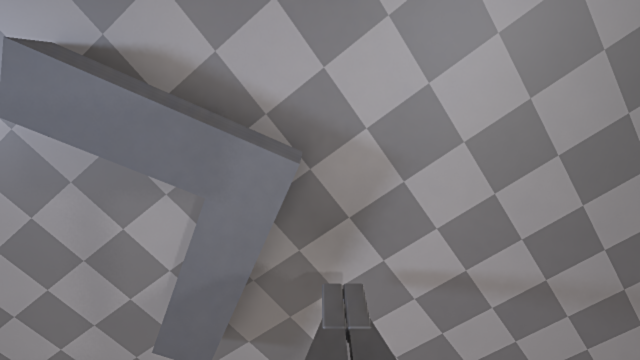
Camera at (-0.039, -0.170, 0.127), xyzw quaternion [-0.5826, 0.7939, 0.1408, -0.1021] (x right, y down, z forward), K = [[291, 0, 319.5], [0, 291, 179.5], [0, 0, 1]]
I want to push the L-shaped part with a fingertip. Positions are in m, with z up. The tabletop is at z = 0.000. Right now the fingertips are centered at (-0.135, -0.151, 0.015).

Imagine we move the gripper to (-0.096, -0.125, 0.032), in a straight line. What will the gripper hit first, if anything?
Nothing

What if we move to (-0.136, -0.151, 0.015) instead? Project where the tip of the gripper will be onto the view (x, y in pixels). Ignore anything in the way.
(343, 293)

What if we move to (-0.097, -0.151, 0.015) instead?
(318, 223)
